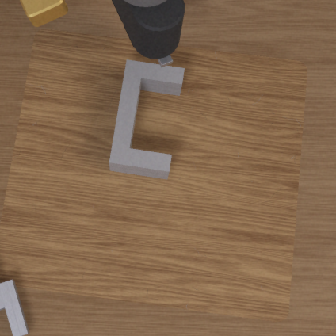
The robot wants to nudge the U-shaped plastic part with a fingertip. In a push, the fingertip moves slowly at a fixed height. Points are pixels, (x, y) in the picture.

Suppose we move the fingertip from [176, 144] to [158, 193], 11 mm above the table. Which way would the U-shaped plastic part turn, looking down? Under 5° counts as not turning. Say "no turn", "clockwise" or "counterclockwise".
clockwise
